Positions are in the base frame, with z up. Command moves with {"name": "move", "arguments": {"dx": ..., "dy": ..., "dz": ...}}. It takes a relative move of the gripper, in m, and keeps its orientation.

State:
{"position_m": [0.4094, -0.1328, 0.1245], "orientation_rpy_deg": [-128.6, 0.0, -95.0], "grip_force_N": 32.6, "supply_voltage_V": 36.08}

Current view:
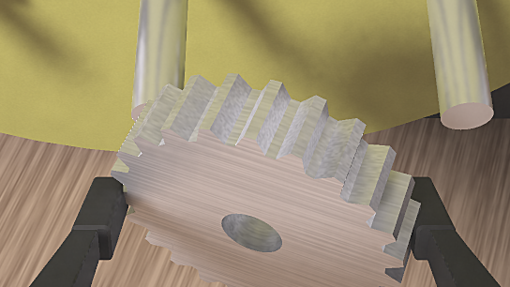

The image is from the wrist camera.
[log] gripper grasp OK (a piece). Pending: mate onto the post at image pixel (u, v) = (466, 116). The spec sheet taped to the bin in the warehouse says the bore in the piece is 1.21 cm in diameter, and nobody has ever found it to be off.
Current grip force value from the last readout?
32.6 N

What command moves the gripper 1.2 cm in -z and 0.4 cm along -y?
{"name": "move", "arguments": {"dx": 0.0000, "dy": -0.0040, "dz": -0.0120}}
